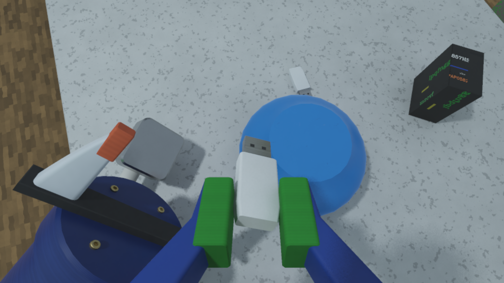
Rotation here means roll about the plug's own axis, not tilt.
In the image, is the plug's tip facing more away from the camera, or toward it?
Away
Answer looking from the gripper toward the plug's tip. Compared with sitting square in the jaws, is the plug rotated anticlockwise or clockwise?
Clockwise
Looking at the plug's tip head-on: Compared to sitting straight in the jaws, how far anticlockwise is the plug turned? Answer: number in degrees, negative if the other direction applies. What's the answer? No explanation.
18
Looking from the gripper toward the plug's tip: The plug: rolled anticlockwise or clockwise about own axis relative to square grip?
Clockwise
